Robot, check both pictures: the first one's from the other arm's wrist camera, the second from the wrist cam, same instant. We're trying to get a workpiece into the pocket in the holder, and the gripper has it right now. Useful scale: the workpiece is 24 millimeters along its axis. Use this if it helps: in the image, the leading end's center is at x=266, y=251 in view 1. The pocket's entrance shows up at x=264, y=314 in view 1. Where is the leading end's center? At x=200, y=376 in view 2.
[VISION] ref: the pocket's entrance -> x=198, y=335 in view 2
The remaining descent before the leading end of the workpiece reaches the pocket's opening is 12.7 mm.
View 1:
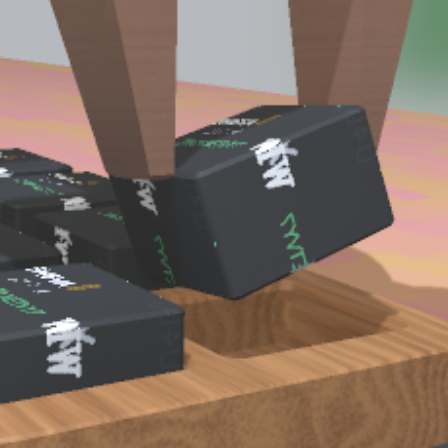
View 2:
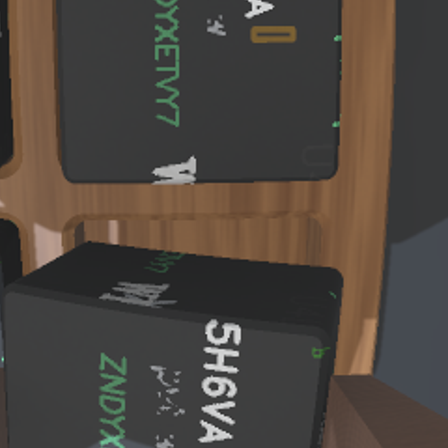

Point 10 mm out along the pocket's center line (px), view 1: x=266, y=265
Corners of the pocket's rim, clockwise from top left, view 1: x=128, y=304, x=288, y=281, x=404, y=325, x=234, y=356
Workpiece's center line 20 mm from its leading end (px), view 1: x=237, y=154
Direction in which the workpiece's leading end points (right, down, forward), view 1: [0.26, 0.93, 0.25]
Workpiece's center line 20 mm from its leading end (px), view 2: x=157, y=442
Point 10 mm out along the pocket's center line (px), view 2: x=200, y=366
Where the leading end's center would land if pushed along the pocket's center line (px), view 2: x=197, y=335
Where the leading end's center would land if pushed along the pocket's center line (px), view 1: x=264, y=315
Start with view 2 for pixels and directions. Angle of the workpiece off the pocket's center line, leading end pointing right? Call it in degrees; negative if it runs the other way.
+16
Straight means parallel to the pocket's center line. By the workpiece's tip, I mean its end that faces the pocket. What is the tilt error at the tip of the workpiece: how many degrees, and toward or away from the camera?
8° away from the camera
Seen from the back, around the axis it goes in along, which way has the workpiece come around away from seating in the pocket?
Clockwise
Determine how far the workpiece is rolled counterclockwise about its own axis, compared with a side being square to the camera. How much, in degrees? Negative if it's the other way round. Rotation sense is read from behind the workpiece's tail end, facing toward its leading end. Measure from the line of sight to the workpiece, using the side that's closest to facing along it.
+25
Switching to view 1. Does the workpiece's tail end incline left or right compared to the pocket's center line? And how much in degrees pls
Left, 18°
